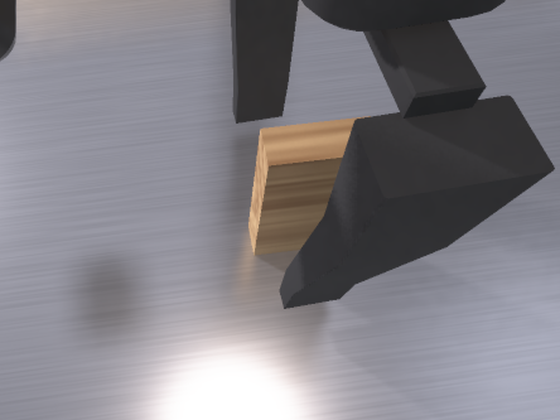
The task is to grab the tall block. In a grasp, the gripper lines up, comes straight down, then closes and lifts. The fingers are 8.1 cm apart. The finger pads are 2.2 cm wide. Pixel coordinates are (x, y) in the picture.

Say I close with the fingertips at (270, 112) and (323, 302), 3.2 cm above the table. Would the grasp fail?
No.
